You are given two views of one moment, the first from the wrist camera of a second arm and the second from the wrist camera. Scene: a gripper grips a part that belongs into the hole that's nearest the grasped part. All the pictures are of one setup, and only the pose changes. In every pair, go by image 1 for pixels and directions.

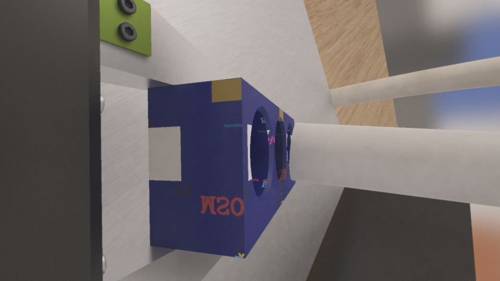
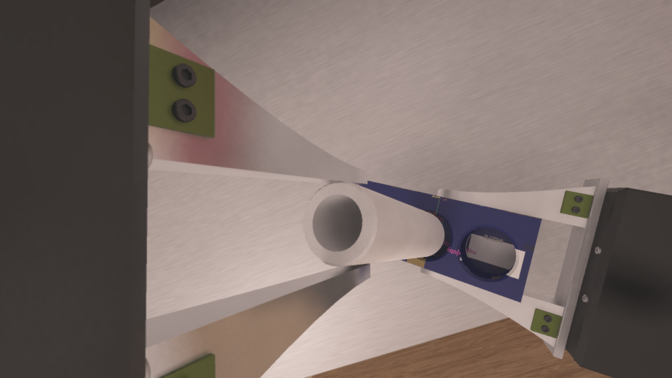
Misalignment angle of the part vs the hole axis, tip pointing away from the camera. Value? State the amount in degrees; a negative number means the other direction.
2

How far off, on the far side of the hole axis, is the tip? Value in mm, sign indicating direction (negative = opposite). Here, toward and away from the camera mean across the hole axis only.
2.2

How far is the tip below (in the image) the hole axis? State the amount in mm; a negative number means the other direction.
1.0

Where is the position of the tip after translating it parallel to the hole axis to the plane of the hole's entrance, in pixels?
(281, 151)

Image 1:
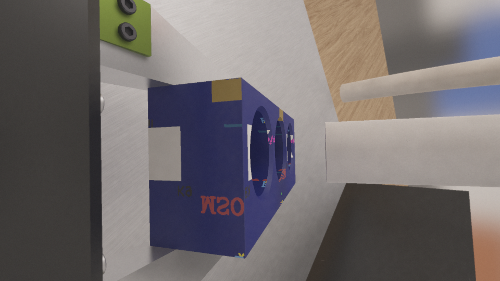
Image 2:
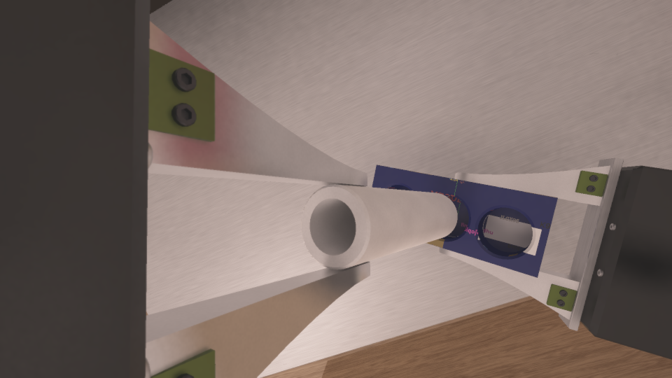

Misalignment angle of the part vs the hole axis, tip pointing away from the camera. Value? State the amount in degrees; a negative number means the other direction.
0

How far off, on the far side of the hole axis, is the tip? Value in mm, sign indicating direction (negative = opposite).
1.7

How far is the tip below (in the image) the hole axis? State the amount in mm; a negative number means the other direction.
1.7

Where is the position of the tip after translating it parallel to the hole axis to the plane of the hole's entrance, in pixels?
(281, 152)
